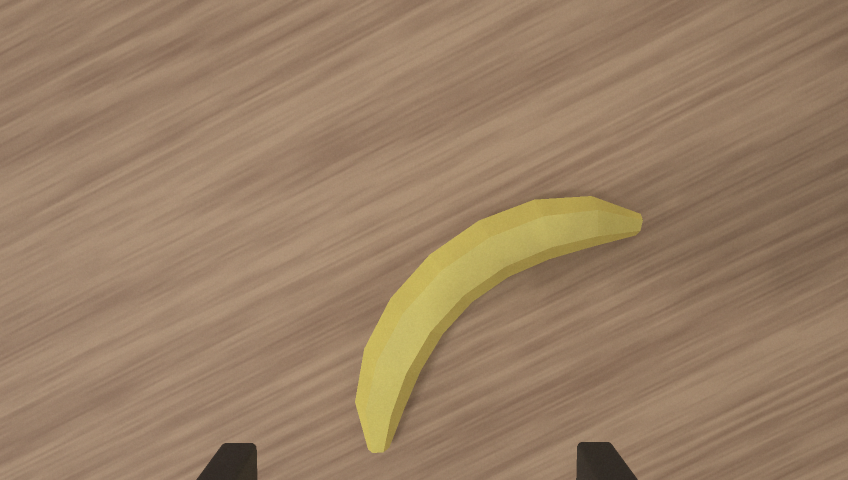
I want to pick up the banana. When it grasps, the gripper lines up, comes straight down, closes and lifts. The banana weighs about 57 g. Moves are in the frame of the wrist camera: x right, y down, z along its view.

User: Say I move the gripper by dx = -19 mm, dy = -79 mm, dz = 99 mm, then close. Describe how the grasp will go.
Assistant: The fingers miss it, and close on air.

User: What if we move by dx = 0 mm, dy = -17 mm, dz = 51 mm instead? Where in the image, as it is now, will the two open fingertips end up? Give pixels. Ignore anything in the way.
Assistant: [300, 367] and [537, 366]

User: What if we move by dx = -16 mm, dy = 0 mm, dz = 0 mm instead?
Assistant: [194, 479] and [511, 477]
